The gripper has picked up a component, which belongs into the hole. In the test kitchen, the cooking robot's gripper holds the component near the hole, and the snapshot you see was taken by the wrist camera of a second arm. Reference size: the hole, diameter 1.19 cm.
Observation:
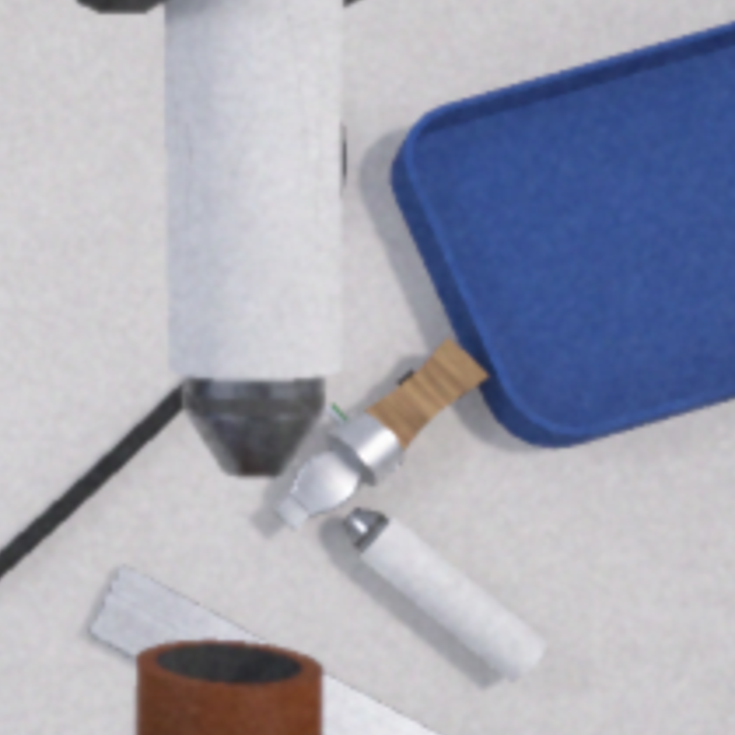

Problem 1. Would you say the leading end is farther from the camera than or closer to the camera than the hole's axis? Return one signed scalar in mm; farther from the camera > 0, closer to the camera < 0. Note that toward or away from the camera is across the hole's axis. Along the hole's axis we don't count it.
4
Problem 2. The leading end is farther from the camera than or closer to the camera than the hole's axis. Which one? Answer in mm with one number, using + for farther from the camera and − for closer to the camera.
4
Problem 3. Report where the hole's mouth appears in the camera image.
(228, 663)
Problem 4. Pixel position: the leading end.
(254, 471)
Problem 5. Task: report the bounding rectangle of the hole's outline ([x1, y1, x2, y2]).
[156, 644, 302, 684]
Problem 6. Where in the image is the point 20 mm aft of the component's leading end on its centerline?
(252, 235)
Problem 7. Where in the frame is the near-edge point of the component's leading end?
(254, 478)
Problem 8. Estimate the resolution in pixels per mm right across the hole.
12.4
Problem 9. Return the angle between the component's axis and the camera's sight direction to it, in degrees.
79
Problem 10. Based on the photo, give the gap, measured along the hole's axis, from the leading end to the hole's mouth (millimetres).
16
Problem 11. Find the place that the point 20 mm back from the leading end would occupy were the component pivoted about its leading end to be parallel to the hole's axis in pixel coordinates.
(257, 235)
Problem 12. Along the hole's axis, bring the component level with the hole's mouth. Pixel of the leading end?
(251, 652)
